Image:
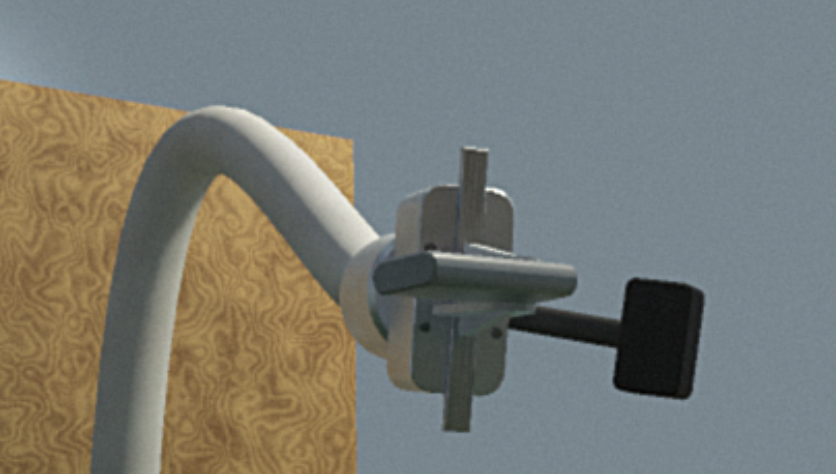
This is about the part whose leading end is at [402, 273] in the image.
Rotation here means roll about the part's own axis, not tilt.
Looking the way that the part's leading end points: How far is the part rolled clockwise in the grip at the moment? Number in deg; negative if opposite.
10
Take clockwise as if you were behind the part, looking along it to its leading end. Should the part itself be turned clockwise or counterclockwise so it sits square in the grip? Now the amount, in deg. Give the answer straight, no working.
counterclockwise, 10 deg
